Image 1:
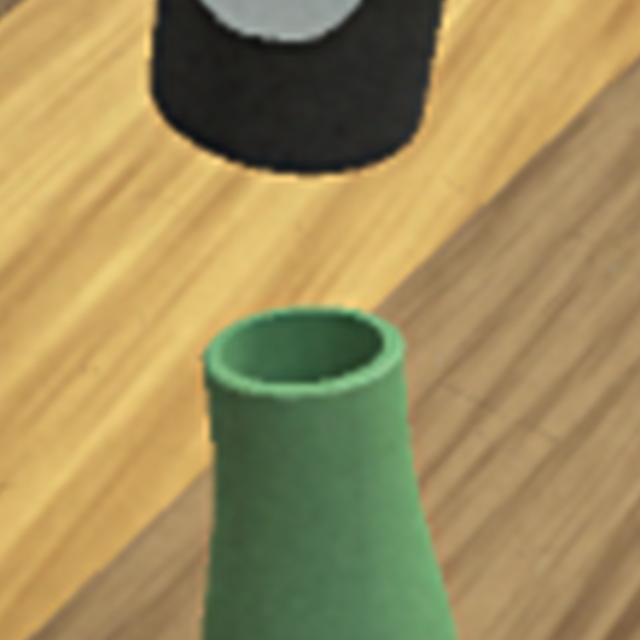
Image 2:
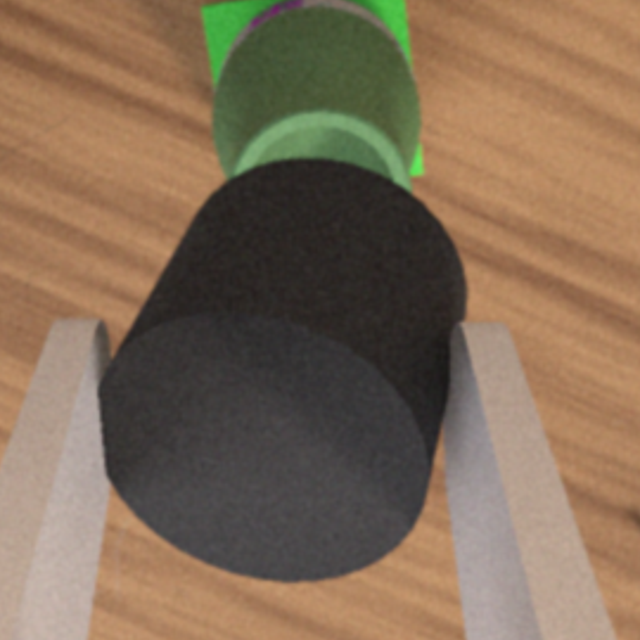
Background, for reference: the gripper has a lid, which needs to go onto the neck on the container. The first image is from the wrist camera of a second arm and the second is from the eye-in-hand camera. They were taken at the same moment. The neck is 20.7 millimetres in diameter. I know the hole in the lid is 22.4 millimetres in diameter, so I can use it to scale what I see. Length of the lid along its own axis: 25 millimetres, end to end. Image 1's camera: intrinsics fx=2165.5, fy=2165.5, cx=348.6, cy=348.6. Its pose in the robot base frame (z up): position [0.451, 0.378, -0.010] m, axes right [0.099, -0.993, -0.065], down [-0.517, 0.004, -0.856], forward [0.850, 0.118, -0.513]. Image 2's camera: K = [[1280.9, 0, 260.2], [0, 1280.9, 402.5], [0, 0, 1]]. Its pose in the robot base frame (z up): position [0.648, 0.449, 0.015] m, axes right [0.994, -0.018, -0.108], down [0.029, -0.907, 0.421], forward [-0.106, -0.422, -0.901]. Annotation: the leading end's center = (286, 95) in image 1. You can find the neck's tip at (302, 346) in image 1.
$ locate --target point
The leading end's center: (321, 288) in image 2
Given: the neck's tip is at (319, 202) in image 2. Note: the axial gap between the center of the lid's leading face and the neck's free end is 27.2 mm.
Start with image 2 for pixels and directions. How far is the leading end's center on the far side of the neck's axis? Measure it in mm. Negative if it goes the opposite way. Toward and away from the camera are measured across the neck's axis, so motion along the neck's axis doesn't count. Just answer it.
0.6
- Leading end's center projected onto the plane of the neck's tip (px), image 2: (318, 207)
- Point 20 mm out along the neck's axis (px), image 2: (322, 257)
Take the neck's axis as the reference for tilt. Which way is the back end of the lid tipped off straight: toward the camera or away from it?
The back end is tipped away from the camera.
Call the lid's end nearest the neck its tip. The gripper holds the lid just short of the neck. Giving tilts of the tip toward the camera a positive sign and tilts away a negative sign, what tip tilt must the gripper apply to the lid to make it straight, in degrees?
-12.9°
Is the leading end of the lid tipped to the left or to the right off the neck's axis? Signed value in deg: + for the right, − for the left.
13.1
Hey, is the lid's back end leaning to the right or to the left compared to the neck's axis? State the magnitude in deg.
Left, 13.1 degrees
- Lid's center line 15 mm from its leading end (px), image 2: (284, 384)
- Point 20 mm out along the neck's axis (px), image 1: (286, 164)
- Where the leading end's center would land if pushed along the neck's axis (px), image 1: (307, 347)
